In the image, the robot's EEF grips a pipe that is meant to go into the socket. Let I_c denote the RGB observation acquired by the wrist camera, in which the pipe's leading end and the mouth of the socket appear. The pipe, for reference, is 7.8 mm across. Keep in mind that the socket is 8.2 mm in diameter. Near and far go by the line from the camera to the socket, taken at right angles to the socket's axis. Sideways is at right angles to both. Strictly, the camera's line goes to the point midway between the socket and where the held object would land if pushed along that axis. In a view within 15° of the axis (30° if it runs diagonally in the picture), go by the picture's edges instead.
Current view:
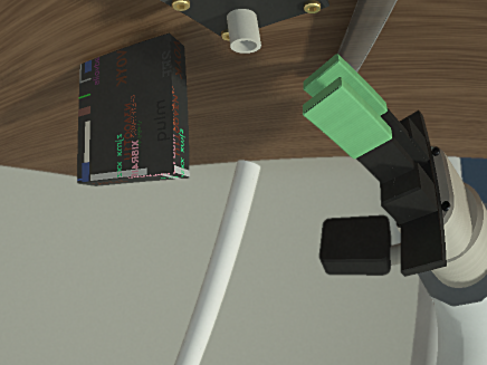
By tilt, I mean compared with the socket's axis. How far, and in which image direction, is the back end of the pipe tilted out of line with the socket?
15° to the left

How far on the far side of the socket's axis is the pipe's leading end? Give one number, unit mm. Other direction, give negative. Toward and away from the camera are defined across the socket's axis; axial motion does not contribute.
-3.2

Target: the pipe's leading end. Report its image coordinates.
(248, 164)

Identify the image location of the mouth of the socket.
(245, 45)

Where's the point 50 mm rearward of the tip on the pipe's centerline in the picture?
(204, 314)

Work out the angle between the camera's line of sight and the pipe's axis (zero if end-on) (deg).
75°

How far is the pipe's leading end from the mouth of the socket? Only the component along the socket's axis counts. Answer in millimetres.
45.0 mm

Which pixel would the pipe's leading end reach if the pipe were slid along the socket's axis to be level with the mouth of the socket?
(238, 42)

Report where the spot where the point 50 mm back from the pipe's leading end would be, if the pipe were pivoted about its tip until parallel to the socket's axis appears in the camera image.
(245, 319)
